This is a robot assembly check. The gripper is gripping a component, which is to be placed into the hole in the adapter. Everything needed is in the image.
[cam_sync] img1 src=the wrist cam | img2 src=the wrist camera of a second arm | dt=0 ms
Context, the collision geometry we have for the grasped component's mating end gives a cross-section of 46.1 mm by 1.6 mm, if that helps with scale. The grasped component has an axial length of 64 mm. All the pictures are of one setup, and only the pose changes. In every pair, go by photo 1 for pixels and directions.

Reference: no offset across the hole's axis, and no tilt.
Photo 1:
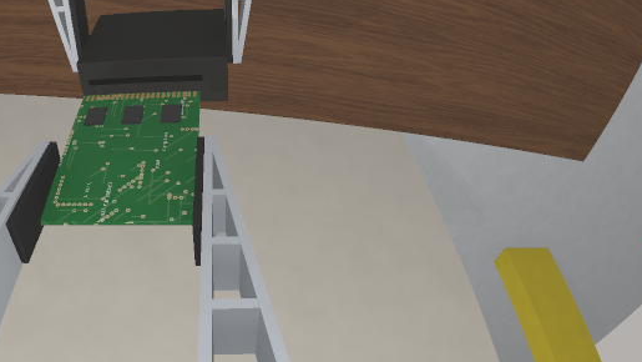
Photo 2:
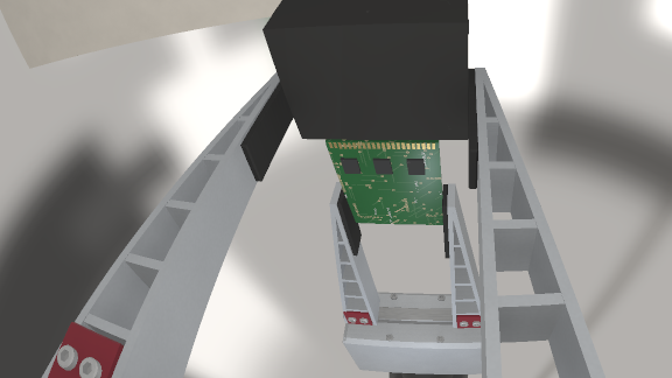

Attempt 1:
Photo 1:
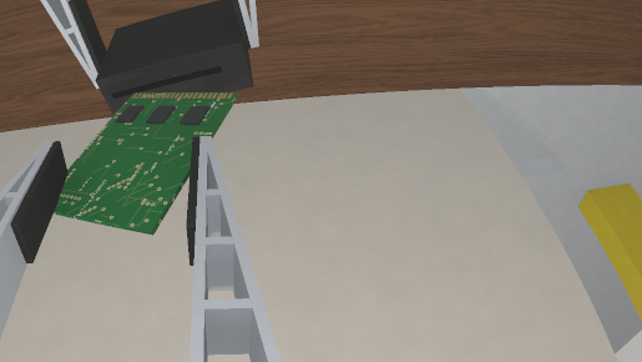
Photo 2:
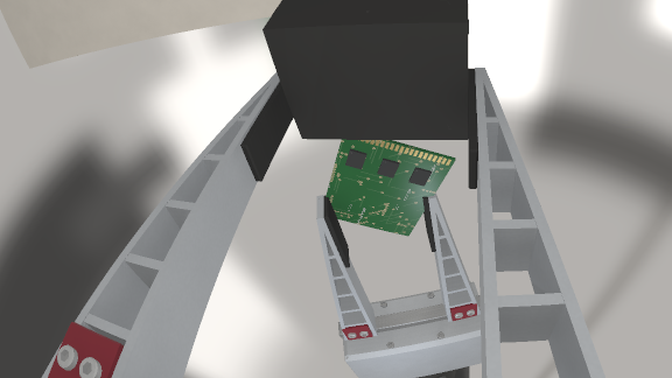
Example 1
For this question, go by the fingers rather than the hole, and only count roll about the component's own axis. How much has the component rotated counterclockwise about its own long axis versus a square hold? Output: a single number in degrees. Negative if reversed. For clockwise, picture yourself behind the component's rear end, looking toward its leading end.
15
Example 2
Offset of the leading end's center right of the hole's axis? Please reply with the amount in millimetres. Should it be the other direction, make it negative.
7
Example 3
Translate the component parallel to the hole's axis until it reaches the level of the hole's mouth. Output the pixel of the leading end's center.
[184, 77]
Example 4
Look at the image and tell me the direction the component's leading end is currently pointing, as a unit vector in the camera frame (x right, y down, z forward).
[0.39, -0.68, 0.62]
